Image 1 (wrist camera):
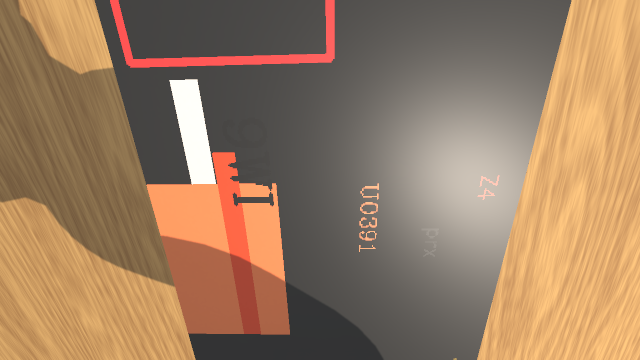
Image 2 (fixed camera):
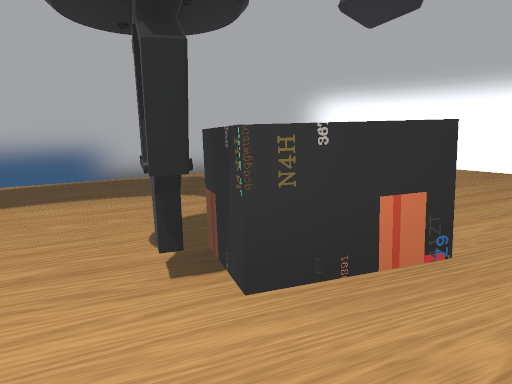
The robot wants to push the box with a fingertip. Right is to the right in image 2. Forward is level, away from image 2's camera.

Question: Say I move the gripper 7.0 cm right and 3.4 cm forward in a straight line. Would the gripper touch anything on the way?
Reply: Yes.
